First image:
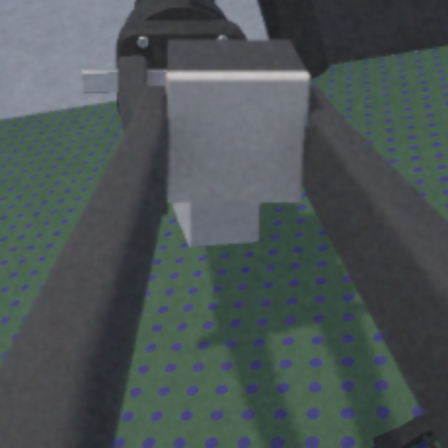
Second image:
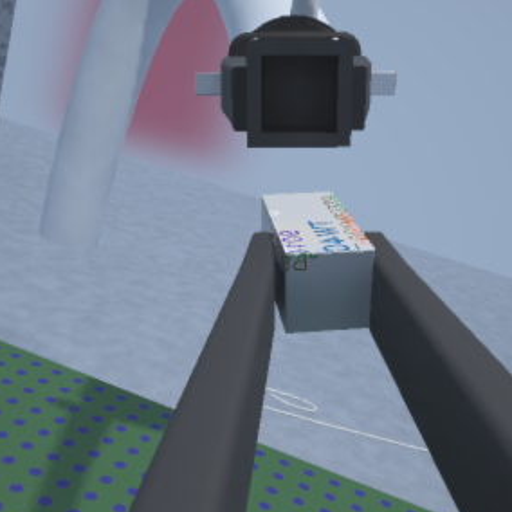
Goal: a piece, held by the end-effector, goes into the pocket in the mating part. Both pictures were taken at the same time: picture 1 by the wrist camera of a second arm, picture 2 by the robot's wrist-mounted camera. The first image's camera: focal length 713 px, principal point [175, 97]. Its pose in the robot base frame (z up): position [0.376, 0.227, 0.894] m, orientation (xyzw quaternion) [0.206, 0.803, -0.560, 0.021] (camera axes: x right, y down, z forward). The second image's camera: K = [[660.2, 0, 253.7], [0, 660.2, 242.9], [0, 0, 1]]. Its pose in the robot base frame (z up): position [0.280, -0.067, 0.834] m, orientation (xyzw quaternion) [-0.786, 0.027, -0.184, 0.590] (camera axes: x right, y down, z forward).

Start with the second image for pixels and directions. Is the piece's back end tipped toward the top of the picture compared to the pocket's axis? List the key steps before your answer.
Tip at [296, 226]
30 mm back along its center line: [321, 275]
If it were straight, that would be at [297, 261]
The difference has a component of 14.6 px toward the bottom of the picture
At about 4.63 px/mm, that's 14.6 / 4.63 = 3.2 mm
Its back end leans asin(3.2 / 30) = 6° that way, so its tip points toward the top of the picture
Answer: No
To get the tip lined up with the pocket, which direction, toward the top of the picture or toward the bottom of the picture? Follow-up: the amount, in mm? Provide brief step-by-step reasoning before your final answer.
Tip at [296, 226], pocket at [299, 94]
Gap along the axis ≈ 6.0 mm
Pushed straight in, it lands at [295, 220]
Its miss has a component of 125.9 px toward the bottom of the picture
Scale that way ≈ 3.97 px/mm
Offset = 125.9 / 3.97 = 31.7 mm
Answer: Up, 31.7 mm
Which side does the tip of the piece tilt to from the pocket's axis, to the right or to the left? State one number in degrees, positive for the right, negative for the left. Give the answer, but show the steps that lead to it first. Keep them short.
Tip at [296, 226]
30 mm back along its center line: [321, 275]
If it were straight, that would be at [297, 261]
The difference has a component of 23.9 px to the right
At about 4.87 px/mm, that's 23.9 / 4.87 = 4.9 mm
Its back end leans asin(4.9 / 30) = 9° that way, so its tip points to the left
Answer: -9
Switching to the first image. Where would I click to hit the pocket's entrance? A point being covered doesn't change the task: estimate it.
[227, 97]
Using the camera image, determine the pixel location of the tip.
[224, 211]
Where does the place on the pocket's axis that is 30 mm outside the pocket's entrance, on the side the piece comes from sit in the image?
[219, 56]
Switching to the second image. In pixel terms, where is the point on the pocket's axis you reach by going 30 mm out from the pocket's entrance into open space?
[301, 102]
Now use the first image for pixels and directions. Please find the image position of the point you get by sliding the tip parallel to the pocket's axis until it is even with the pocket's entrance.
[226, 224]
